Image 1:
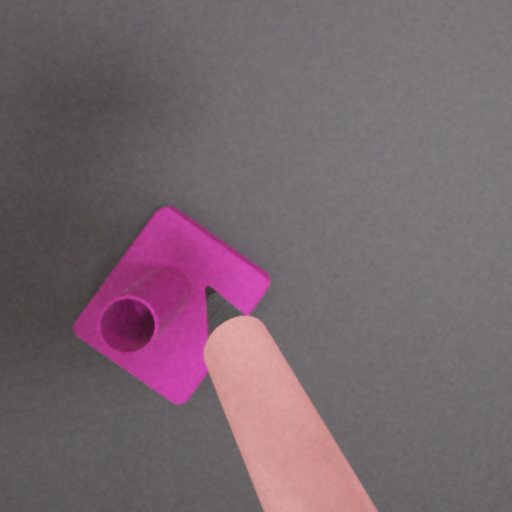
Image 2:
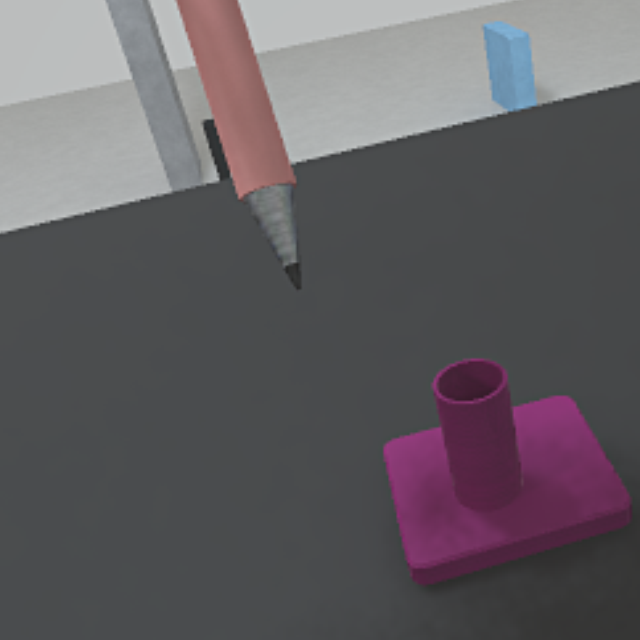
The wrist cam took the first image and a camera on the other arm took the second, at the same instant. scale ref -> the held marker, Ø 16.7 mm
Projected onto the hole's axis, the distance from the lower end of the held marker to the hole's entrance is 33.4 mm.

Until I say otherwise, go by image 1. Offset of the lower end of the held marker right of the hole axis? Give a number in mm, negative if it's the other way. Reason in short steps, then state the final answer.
Leading end at (208,288), hole at (127,325)
Gap along the axis ≈ 33.4 mm
Pushed straight in, it lands at (231,260)
Its miss has a component of 104.1 px right
Scale that way ≈ 2.74 px/mm
Offset = 104.1 / 2.74 = 38.0 mm
Answer: 38.0
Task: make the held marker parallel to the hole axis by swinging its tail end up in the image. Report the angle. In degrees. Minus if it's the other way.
15
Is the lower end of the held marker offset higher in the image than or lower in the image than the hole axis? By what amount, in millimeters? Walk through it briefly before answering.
Leading end at (208,288), hole at (127,325)
Gap along the axis ≈ 33.4 mm
Pushed straight in, it lands at (231,260)
Its miss has a component of 63.9 px up in the image
Scale that way ≈ 2.71 px/mm
Offset = 63.9 / 2.71 = 23.6 mm
Answer: 23.6 mm higher
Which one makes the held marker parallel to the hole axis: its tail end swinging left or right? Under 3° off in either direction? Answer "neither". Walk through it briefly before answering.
Leading end at (208,288)
50 mm back along its center line: (264,402)
If it were straight, that would be at (144,363)
The difference has a component of 110.9 px right
At about 4.71 px/mm, that's 110.9 / 4.71 = 23.5 mm
Its tail end leans asin(23.5 / 50) = 28° that way, so its leading end points left
Answer: left
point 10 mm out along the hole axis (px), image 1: (115,336)
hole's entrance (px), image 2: (469,380)
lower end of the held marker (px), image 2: (299,289)
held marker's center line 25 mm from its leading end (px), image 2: (272,205)
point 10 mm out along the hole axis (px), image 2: (464,352)
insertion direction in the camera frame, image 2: [0.13, 0.86, 0.49]
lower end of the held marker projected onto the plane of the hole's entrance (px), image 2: (326,384)
